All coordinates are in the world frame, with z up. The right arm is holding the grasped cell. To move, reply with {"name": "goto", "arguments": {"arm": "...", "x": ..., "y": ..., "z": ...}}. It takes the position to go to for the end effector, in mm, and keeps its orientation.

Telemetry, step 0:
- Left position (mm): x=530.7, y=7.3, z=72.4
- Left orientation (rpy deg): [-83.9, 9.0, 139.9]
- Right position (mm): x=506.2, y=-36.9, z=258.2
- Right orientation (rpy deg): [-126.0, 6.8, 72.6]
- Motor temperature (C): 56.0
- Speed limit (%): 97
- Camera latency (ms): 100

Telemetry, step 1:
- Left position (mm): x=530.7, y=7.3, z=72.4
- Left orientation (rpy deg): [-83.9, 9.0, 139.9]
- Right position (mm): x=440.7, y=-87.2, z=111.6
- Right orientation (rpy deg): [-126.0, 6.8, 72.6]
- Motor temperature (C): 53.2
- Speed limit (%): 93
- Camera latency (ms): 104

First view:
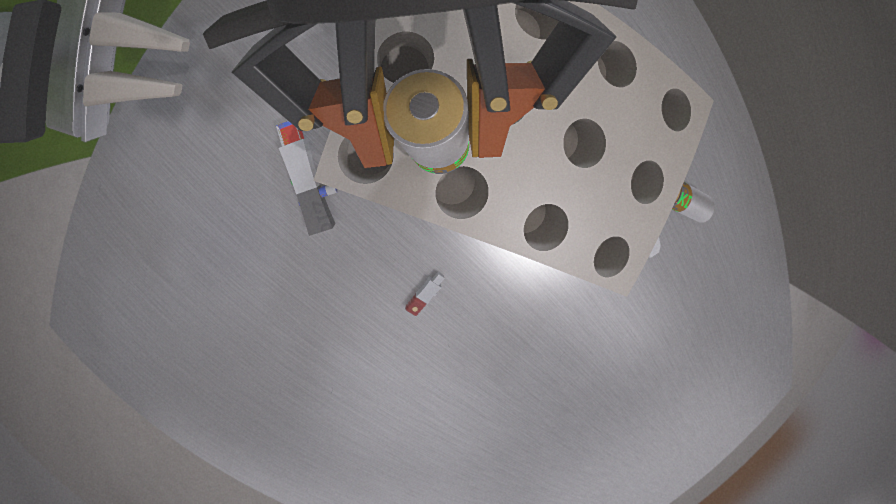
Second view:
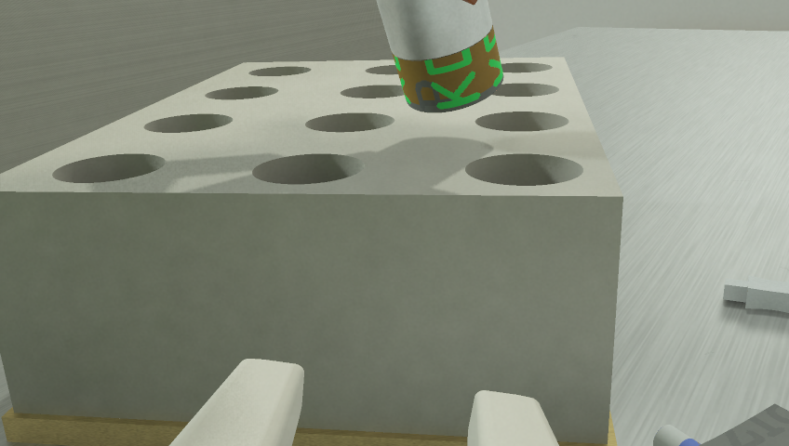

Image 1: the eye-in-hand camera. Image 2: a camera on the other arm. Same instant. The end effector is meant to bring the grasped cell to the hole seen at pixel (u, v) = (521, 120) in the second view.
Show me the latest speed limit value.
93%
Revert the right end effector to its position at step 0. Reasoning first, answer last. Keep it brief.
Now at x=440.7, y=-87.2, z=111.6
Move by x=65.5, y=50.3, z=146.6
x: 440.7 + 65.5 = 506.2
y: -87.2 + 50.3 = -36.9
z: 111.6 + 146.6 = 258.2
Answer: {"name": "goto", "arguments": {"arm": "right", "x": 506.2, "y": -36.9, "z": 258.2}}
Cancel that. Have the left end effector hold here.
{"name": "goto", "arguments": {"arm": "left", "x": 530.7, "y": 7.3, "z": 72.4}}
